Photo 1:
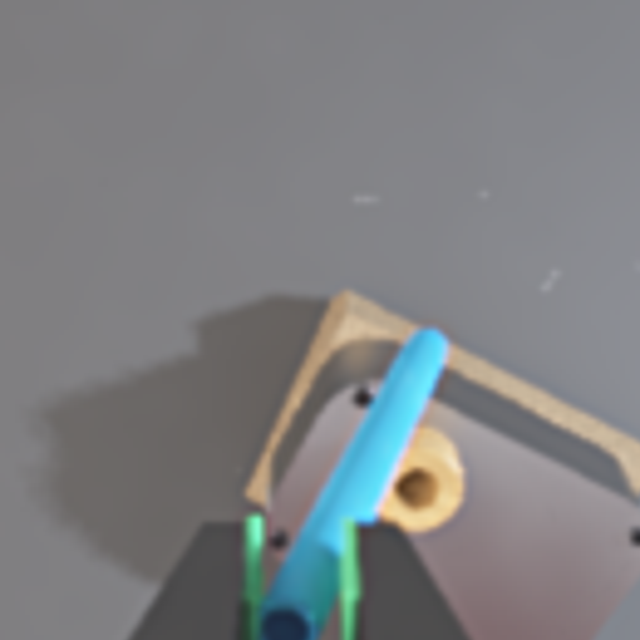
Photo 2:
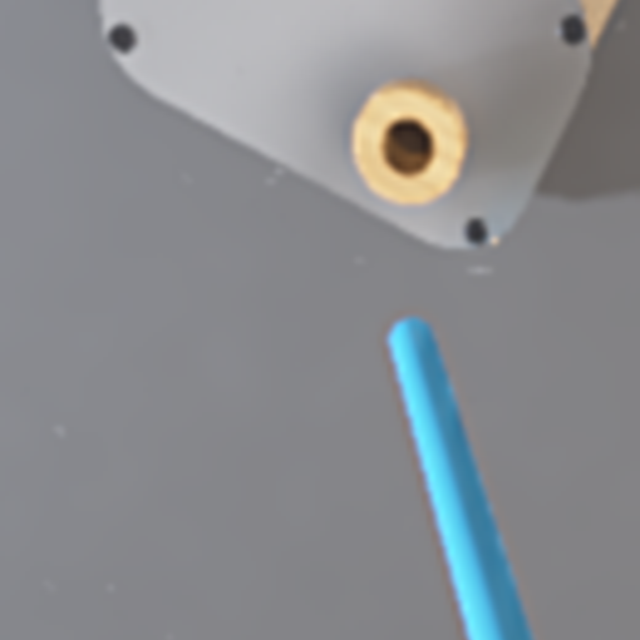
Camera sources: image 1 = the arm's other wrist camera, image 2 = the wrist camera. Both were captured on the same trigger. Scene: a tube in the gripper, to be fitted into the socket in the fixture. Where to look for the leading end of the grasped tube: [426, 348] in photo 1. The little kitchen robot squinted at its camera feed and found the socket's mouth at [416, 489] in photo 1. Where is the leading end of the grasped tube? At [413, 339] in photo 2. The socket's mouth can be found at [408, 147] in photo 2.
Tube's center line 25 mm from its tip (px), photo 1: [408, 385]
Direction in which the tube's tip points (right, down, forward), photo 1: [0.20, -0.42, 0.89]
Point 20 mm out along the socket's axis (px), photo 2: [397, 172]
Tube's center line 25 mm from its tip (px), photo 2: [432, 403]
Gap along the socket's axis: 3.7 mm
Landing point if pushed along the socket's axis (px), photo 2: [415, 332]
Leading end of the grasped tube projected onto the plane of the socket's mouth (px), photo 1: [424, 341]
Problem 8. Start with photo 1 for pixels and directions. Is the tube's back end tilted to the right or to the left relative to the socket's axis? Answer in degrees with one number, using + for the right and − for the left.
-9.4
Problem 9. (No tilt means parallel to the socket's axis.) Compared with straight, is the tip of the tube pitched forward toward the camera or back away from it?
The tip is pitched back away from the camera.
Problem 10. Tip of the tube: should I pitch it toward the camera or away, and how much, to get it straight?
Toward, 8.4°
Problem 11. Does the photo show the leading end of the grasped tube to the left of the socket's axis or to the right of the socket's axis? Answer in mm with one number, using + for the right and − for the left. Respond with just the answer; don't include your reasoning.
5.8
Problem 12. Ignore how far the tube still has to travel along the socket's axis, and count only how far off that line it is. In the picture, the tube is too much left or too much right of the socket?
Too much right
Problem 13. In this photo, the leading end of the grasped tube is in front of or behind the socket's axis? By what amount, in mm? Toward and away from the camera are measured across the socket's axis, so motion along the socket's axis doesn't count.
28.8 mm in front
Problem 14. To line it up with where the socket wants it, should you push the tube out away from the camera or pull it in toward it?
Push out
